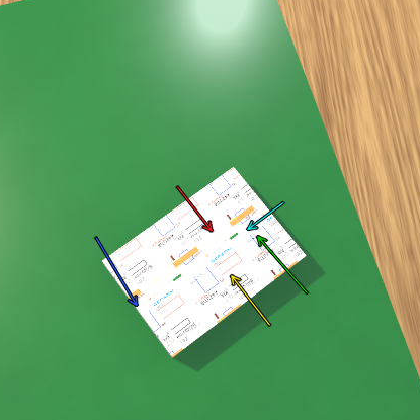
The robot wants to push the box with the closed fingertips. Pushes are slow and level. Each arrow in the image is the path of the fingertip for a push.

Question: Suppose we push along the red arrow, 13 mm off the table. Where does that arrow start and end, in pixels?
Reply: From (177, 187) to (211, 230)

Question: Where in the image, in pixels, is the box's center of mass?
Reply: (203, 261)

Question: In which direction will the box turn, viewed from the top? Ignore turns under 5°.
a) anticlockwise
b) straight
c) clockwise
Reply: c
